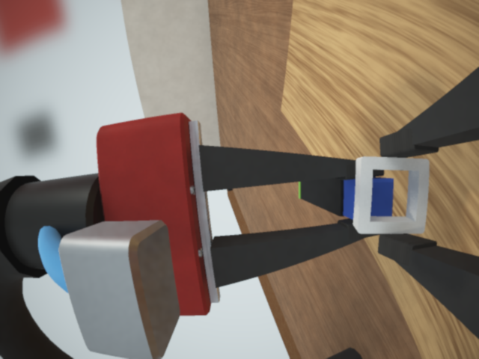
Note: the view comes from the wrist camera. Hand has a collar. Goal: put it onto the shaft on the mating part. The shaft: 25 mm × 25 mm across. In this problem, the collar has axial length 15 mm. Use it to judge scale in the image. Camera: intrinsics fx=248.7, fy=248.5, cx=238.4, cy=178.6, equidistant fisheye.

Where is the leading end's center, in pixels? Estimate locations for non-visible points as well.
(387, 193)
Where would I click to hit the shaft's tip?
(378, 200)
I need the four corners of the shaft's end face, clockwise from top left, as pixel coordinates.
(364, 182), (393, 181), (391, 216), (363, 219)
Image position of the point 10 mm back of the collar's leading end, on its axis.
(392, 195)
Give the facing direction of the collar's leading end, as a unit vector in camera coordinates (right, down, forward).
[0.29, -0.04, 0.96]
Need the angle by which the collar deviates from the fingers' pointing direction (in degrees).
18
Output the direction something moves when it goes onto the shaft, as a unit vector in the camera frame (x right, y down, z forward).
[-0.03, -0.04, 1.00]
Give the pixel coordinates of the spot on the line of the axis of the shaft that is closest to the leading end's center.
(386, 201)
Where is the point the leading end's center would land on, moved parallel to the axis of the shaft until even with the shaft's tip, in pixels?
(379, 192)
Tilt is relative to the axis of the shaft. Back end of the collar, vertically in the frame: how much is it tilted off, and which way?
3°, down
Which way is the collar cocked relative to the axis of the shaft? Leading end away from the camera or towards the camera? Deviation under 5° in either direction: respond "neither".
Away
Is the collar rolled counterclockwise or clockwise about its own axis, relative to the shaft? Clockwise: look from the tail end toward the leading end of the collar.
Clockwise
